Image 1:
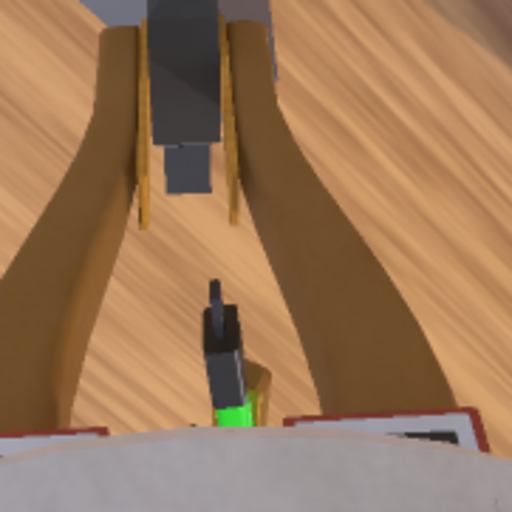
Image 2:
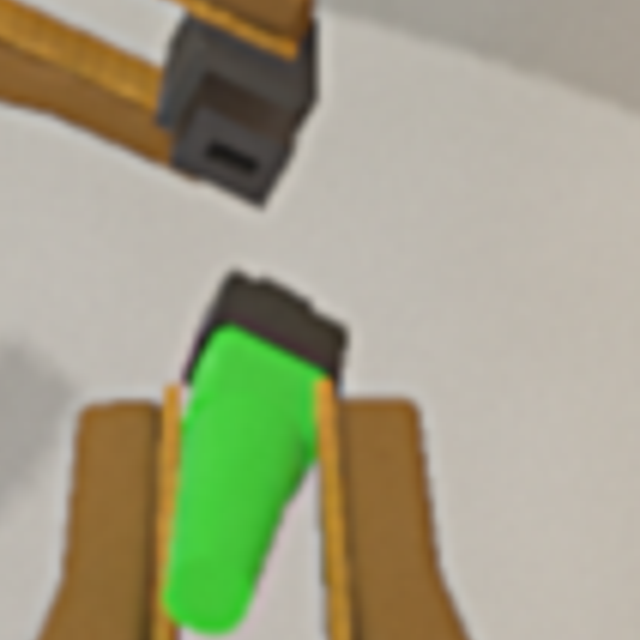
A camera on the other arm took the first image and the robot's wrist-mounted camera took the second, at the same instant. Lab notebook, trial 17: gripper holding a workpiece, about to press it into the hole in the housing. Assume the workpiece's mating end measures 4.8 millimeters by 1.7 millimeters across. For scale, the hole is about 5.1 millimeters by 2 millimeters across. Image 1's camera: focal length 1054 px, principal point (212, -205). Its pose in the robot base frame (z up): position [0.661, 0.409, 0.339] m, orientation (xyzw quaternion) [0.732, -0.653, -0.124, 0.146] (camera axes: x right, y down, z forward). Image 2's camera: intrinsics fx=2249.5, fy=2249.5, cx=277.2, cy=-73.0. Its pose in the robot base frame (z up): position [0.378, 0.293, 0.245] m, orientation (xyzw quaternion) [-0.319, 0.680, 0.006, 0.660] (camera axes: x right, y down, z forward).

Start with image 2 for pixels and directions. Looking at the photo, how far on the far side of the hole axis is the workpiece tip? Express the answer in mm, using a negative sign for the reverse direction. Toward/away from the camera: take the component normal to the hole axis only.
-1.8
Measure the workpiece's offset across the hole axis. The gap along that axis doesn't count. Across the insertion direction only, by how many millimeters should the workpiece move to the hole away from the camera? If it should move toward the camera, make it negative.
+1.8 mm
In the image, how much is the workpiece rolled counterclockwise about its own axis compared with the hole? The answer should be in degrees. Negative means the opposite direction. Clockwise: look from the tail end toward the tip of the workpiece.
1
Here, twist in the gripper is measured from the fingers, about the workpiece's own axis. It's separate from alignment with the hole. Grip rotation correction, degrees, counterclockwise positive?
+27°
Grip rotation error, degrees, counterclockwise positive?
-27°
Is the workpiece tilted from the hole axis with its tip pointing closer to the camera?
No
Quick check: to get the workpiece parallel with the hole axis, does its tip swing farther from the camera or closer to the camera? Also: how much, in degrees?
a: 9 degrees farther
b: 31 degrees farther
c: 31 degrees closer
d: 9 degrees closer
d
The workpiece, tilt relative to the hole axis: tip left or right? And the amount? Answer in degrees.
4 degrees right
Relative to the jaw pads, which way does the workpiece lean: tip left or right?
Right
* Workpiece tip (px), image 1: (214, 289)
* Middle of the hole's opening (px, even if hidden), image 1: (187, 170)
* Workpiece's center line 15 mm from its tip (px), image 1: (226, 365)
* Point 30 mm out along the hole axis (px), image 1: (192, 318)
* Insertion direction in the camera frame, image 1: [-0.02, -0.93, -0.38]
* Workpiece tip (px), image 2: (283, 295)
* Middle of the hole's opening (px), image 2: (232, 159)
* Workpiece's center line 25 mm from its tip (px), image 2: (252, 418)
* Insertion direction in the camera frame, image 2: [0.02, -0.33, 0.94]
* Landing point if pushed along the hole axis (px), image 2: (287, 144)
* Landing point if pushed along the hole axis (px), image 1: (211, 151)
